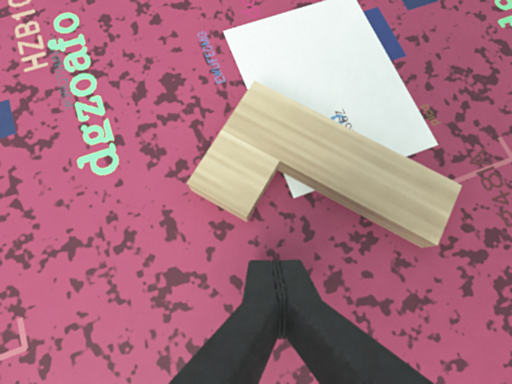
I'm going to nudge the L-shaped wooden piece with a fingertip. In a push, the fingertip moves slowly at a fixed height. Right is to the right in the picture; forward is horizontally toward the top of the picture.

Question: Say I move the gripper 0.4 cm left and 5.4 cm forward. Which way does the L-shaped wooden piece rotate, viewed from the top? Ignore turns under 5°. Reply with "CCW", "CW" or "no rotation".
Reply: CW
